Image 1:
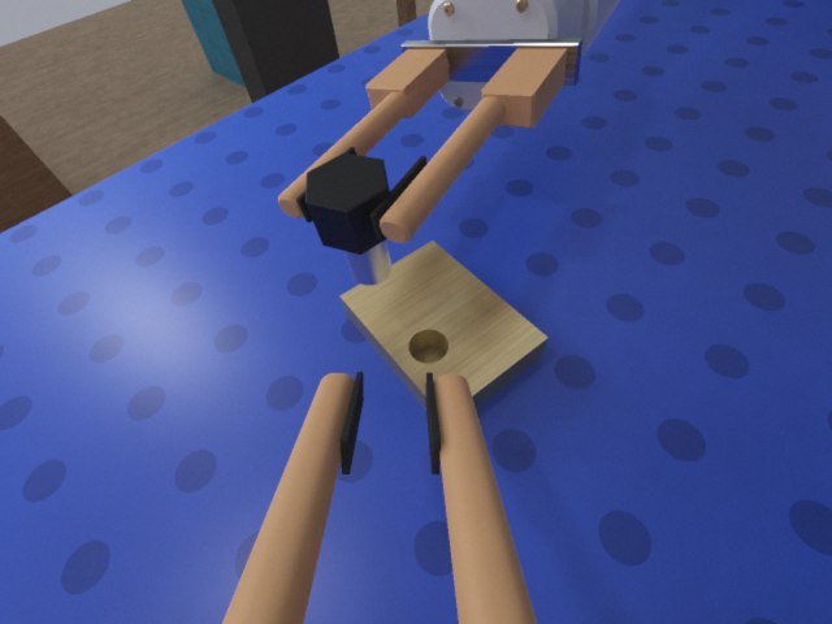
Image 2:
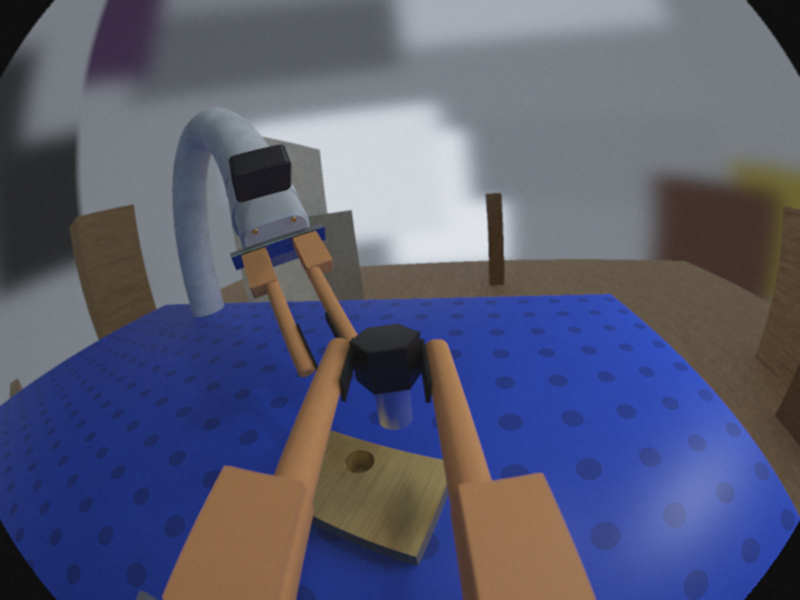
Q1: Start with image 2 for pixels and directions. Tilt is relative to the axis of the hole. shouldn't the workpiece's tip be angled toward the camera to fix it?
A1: no

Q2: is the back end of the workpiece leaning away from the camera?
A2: yes

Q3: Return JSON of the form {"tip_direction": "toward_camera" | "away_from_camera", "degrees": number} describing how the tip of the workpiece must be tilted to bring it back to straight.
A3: {"tip_direction": "away_from_camera", "degrees": 3}

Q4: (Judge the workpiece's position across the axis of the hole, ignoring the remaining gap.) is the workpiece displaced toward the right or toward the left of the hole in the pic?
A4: toward the right

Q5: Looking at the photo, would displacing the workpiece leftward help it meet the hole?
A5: Yes

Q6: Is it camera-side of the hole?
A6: Yes.

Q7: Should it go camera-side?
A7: No.

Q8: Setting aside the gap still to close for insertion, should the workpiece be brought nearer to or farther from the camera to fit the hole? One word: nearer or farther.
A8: farther
